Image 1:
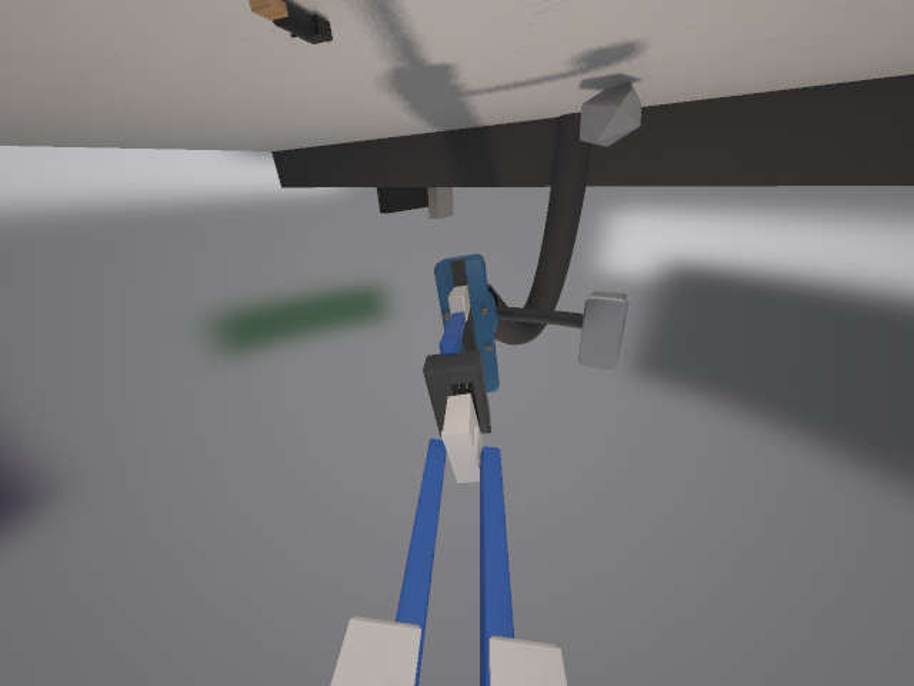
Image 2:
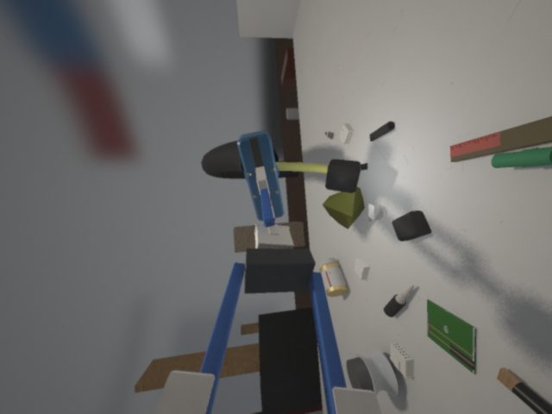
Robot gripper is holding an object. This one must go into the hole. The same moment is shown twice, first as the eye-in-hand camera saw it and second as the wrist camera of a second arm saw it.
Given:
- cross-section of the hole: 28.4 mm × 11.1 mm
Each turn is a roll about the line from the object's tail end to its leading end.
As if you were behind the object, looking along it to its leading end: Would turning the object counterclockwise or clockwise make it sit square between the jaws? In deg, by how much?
clockwise, 20 deg
